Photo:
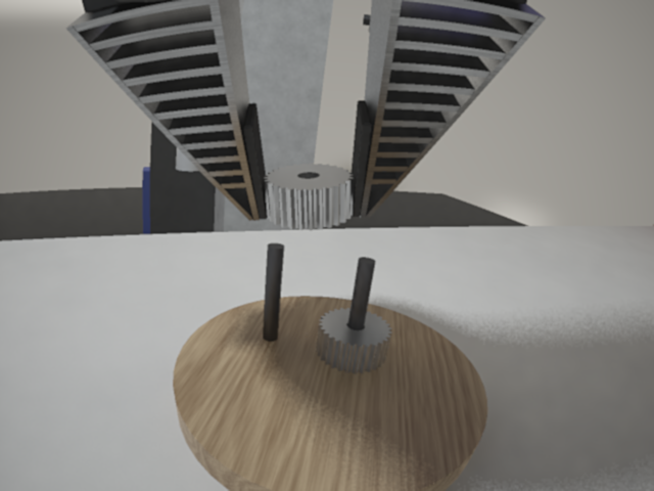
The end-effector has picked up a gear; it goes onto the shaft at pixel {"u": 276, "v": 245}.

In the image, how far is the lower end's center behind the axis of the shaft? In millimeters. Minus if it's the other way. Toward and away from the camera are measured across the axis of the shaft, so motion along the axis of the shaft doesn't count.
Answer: -7.5

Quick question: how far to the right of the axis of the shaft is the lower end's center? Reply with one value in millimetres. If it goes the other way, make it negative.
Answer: 9.1

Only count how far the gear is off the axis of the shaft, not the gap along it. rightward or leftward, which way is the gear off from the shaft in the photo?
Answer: rightward

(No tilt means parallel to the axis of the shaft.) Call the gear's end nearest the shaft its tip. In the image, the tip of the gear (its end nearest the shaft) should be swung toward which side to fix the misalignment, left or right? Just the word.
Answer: left

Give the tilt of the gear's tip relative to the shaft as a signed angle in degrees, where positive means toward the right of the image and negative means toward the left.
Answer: +7°

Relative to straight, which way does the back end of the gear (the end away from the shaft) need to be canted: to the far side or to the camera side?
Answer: Far side

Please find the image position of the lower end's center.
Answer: (309, 211)

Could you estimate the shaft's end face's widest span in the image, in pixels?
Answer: 17 px

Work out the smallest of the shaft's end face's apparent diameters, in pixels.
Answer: 6 px

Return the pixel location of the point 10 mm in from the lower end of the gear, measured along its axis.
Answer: (308, 178)

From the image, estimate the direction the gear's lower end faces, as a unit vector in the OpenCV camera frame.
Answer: [0.01, 0.88, 0.48]

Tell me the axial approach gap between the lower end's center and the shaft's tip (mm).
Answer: 13.9 mm

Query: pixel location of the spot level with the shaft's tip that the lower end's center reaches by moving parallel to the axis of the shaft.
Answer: (304, 256)

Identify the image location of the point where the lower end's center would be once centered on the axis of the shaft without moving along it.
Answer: (279, 202)
